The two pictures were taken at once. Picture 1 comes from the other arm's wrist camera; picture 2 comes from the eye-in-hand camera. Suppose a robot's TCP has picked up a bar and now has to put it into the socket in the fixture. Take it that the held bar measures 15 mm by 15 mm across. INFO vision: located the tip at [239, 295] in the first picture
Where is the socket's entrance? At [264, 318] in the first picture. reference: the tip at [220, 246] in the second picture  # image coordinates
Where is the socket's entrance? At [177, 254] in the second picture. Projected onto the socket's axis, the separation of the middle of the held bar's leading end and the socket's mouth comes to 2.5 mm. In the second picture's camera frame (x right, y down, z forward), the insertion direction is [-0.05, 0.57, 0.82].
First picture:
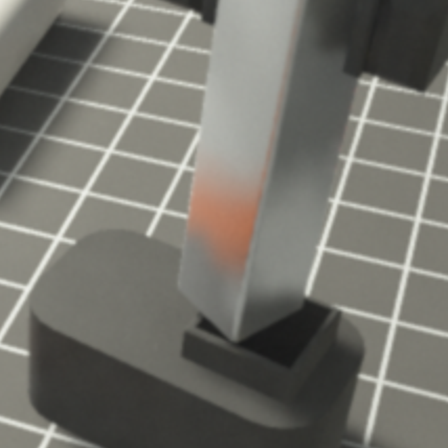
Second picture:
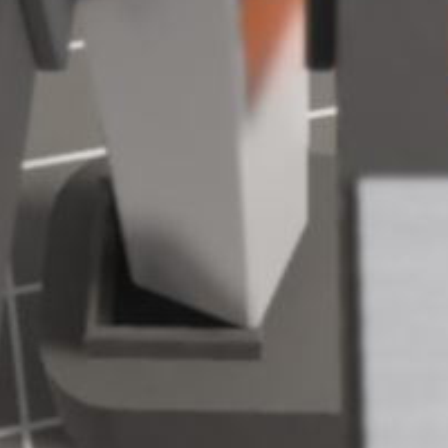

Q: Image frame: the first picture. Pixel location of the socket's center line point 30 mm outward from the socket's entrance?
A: [292, 167]

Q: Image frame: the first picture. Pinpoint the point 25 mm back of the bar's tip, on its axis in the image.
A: [262, 179]

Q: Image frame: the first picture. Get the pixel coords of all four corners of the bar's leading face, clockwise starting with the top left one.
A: [174, 285], [244, 251], [305, 306], [233, 343]

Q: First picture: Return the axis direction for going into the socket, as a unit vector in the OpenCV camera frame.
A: [0.00, 0.77, 0.64]

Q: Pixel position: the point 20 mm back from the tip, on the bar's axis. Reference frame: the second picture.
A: [211, 152]

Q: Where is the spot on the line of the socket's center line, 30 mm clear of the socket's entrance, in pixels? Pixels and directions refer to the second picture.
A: [169, 129]

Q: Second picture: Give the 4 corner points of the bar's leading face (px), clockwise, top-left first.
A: [188, 168], [310, 213], [255, 331], [128, 280]

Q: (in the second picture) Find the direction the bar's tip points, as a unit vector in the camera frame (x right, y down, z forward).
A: [0.00, 0.63, 0.78]

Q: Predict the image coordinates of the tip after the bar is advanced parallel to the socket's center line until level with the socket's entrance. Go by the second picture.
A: [220, 255]

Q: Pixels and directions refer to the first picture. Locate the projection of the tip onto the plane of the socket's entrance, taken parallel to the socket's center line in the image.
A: [237, 307]

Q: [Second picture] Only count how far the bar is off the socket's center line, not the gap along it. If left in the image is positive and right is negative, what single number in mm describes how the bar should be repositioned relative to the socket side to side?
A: +4.8 mm

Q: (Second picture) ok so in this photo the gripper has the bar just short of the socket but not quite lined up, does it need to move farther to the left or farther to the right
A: farther to the left

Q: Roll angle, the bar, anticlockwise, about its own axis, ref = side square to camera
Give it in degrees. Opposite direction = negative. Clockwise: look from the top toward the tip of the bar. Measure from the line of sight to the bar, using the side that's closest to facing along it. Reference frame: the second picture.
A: -29.9

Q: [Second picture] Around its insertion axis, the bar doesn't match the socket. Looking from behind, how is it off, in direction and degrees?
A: Clockwise by 22.7°

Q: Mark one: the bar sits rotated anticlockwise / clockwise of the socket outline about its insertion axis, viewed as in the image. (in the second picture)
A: clockwise

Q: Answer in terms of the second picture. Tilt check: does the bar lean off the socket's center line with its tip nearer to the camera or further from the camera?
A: nearer

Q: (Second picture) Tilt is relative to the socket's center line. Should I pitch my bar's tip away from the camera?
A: Yes.

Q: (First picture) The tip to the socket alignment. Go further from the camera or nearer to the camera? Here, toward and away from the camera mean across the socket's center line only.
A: nearer

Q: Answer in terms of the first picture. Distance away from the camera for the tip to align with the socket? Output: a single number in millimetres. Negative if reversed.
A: -1.6
